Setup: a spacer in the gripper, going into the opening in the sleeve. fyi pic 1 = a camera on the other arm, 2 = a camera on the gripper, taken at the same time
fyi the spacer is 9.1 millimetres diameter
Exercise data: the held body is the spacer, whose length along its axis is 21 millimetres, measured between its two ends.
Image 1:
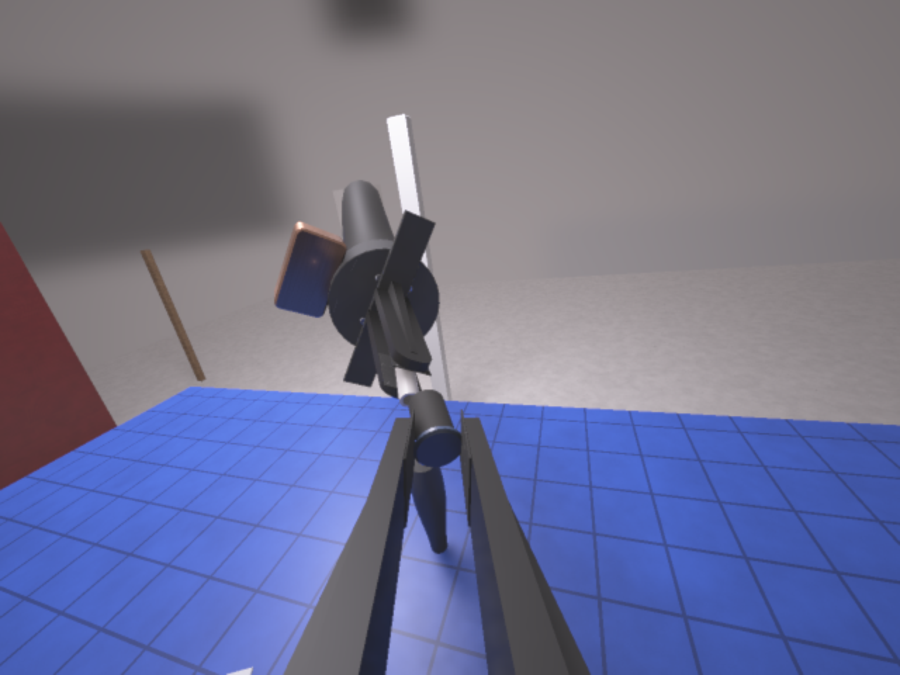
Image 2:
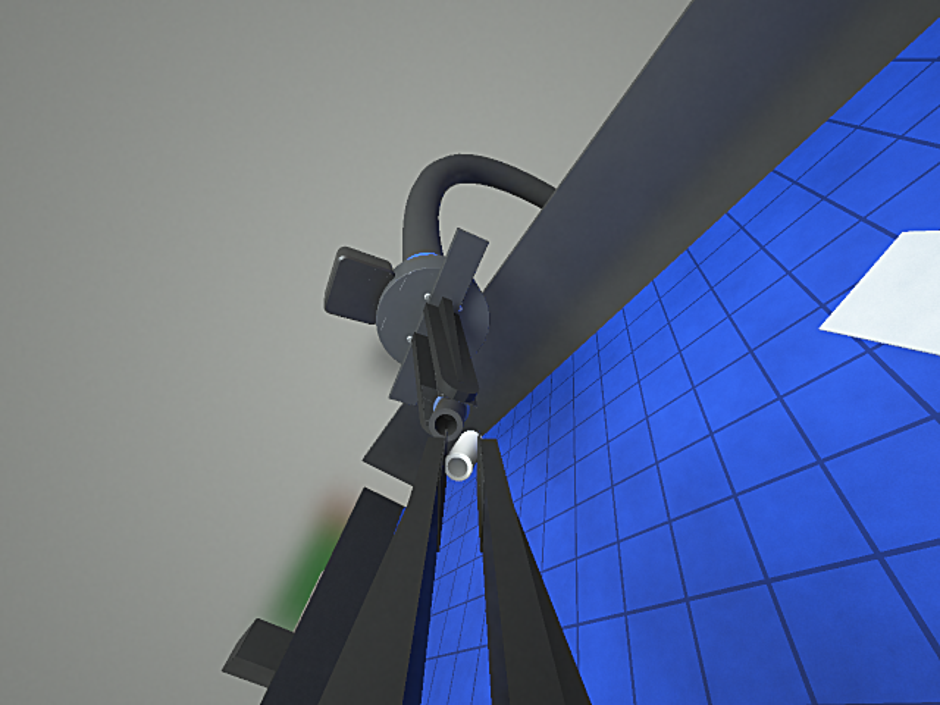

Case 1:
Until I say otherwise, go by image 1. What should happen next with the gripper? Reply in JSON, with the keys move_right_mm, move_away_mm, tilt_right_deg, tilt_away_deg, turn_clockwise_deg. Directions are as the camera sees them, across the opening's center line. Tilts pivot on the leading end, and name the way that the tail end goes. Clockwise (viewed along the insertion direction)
{"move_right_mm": 6.1, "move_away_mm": -9.6, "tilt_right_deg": -3, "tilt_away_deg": 8, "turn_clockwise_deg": 0}
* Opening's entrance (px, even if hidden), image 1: (426, 404)
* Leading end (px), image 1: (409, 400)
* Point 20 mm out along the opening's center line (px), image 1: (418, 375)
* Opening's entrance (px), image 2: (445, 425)
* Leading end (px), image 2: (471, 443)
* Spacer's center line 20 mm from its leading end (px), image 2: (458, 465)
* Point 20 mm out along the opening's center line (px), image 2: (438, 444)
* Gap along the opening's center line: 17 mm
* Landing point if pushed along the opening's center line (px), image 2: (473, 426)
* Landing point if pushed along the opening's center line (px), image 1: (415, 426)
